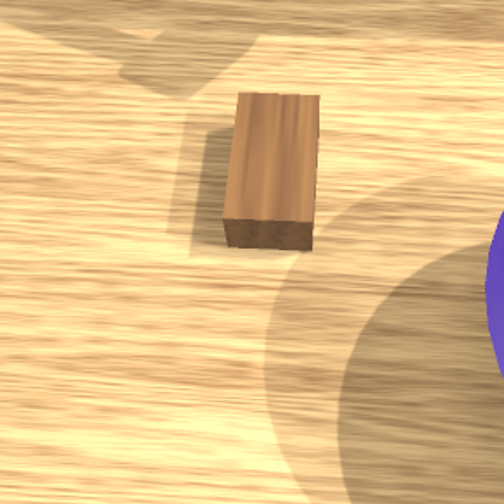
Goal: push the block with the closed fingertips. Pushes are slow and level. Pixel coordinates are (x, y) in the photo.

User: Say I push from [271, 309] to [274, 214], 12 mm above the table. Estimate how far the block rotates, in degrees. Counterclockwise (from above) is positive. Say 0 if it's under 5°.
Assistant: 0
